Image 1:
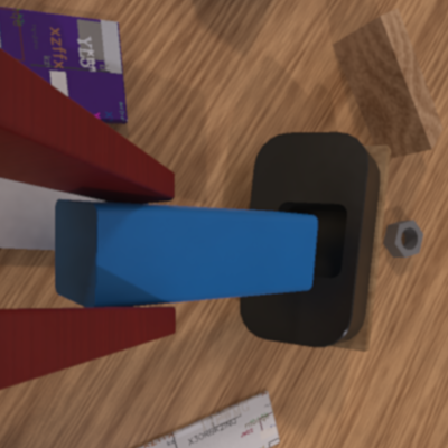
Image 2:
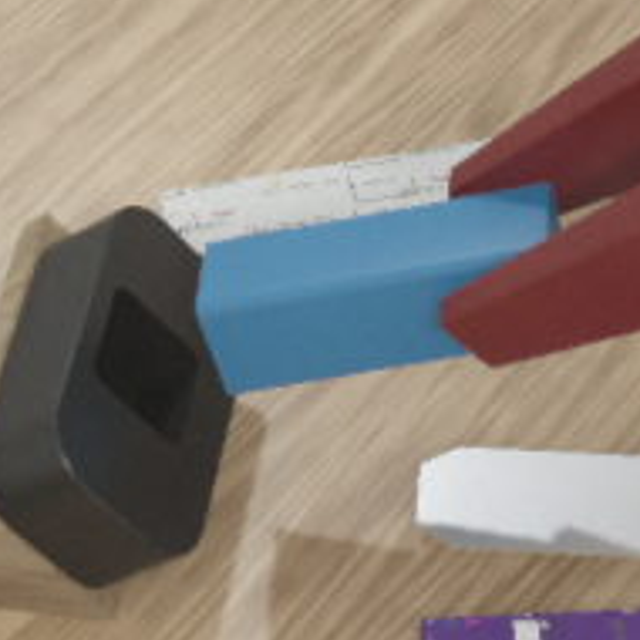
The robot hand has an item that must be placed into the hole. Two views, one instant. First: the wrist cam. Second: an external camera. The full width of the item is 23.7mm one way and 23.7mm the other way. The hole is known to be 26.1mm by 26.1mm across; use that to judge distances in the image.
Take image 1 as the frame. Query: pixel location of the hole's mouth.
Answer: [308, 239]
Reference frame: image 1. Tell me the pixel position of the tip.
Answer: [288, 249]
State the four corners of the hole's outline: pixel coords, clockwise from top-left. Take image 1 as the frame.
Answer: [278, 201], [348, 204], [340, 279], [271, 272]
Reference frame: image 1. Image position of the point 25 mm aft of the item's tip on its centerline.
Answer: [228, 250]
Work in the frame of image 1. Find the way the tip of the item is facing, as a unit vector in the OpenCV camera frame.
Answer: [0.73, -0.06, 0.68]
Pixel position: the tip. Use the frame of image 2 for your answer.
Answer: [217, 319]
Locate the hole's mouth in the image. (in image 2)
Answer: [148, 365]
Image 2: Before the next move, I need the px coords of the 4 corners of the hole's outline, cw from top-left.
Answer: [118, 280], [202, 358], [178, 451], [90, 373]
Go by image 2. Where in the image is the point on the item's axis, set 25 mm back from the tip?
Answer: [337, 298]
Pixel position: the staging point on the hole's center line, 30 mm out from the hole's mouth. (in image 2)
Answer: [259, 313]
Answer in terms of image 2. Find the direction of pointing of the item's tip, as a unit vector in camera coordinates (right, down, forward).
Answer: [-0.98, 0.16, 0.15]
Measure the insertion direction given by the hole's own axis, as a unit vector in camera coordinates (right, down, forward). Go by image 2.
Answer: [-0.80, 0.32, 0.50]
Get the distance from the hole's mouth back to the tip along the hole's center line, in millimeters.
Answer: 17
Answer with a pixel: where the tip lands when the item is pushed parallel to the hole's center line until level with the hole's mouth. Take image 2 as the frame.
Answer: [155, 348]
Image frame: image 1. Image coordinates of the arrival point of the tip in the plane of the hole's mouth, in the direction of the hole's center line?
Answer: [305, 254]
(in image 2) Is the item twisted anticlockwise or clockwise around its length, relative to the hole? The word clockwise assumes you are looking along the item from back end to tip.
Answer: Clockwise
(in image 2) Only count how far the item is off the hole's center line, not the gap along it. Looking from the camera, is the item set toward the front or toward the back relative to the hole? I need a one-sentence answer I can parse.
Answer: It is set toward the back.
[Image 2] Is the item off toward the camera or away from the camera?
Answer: away from the camera
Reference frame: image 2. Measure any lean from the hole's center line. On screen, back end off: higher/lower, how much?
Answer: Lower, 15°
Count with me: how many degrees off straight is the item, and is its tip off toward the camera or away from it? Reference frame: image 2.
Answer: 20 degrees, toward the camera.
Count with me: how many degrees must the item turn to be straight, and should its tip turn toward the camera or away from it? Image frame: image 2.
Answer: 20 degrees, away from the camera.
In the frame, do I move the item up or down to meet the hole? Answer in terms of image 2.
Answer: down
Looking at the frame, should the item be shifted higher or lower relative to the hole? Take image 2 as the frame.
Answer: Lower
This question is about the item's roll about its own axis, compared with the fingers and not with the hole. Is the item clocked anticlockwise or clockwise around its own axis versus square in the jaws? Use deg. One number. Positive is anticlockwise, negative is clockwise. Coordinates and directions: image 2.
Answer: -12
